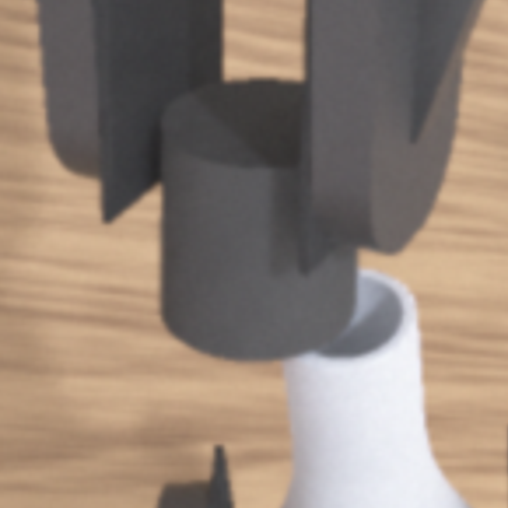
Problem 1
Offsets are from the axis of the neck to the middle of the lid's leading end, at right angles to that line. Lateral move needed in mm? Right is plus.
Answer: 6 mm
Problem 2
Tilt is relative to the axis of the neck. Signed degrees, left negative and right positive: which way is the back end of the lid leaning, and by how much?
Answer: +8°
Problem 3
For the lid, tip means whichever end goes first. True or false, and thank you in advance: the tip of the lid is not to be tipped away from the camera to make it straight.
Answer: False
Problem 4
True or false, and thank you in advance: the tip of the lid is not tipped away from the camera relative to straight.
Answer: True
